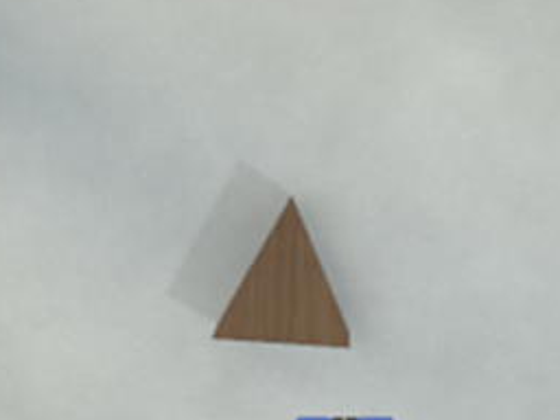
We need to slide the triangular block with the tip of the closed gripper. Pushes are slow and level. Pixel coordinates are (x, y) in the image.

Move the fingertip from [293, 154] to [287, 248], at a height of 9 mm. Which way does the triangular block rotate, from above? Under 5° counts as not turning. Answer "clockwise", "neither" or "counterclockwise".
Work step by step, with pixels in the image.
In the image, it goes mostly down.
The center of mass is at [284, 292].
The push's line passes through the center of mass.
Pushing down, through the center of mass, slides it with almost no turn.
Answer: neither
